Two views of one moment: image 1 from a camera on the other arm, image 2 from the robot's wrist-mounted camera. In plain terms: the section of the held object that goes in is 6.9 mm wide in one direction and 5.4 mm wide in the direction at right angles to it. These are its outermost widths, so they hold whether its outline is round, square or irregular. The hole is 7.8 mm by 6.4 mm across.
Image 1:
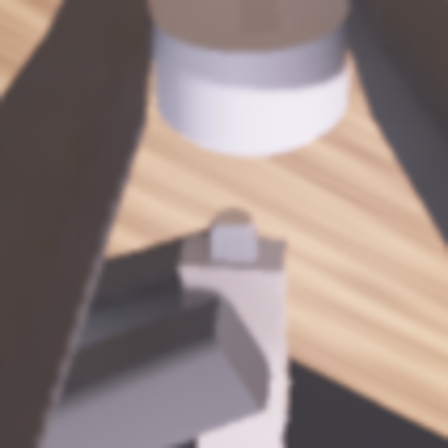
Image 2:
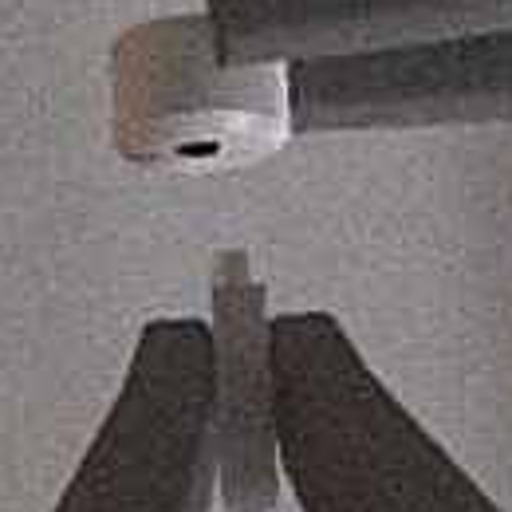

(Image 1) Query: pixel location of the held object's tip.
(232, 219)
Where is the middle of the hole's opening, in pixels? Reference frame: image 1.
(236, 109)
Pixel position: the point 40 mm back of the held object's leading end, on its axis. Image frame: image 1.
(239, 437)
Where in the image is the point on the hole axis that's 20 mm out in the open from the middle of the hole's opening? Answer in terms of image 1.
(240, 229)
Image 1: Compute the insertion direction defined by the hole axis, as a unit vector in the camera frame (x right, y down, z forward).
[-0.05, -0.91, -0.41]
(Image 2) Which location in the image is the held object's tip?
(234, 253)
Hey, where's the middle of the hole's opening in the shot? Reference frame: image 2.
(201, 149)
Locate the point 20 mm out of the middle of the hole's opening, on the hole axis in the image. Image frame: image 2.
(209, 288)
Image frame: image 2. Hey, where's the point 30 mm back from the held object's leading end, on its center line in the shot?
(247, 470)
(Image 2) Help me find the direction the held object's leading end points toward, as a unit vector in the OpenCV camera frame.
[-0.05, -0.99, 0.15]
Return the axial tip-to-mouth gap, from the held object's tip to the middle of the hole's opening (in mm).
15.4 mm
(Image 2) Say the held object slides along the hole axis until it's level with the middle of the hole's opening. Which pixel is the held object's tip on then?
(228, 146)
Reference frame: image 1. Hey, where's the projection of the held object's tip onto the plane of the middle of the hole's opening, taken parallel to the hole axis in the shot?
(229, 124)
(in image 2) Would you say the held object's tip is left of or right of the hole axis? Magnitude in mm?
Right, 3.7 mm
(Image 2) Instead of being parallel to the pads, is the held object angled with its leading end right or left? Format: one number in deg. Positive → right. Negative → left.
0
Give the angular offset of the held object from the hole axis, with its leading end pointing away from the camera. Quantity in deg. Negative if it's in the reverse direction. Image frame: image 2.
0
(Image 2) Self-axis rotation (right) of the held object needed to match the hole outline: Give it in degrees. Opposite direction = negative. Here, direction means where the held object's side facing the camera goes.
8
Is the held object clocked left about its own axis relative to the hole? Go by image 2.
Yes
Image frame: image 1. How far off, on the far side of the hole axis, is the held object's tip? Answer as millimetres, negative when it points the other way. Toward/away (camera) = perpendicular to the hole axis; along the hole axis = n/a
-3.6
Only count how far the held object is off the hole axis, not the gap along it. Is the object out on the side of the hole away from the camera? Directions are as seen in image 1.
No
